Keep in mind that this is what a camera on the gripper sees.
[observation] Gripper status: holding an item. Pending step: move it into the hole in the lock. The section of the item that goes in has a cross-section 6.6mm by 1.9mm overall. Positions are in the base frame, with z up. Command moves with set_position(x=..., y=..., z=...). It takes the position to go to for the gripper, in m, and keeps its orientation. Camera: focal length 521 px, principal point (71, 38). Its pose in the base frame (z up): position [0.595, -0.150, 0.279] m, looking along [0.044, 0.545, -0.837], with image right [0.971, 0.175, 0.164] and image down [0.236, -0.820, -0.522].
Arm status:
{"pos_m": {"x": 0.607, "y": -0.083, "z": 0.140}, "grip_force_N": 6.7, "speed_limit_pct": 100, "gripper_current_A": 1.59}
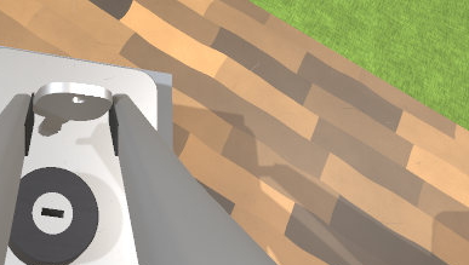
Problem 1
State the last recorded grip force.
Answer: 6.7 N
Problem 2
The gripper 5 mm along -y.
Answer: set_position(x=0.607, y=-0.088, z=0.140)
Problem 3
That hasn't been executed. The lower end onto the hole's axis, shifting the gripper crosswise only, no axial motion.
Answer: set_position(x=0.614, y=-0.107, z=0.140)
